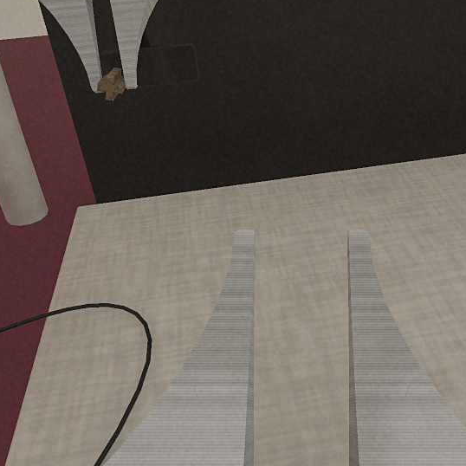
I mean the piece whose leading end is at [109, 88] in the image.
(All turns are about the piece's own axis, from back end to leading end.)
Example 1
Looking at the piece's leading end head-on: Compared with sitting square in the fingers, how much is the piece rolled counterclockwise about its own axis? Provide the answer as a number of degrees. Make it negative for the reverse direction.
-13.9
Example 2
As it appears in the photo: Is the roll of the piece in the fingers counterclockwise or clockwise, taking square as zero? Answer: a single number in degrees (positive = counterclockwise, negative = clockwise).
-13.9
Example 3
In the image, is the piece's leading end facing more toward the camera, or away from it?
toward
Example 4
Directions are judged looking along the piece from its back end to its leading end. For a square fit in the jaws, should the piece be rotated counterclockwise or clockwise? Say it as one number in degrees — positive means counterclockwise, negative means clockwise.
-13.9
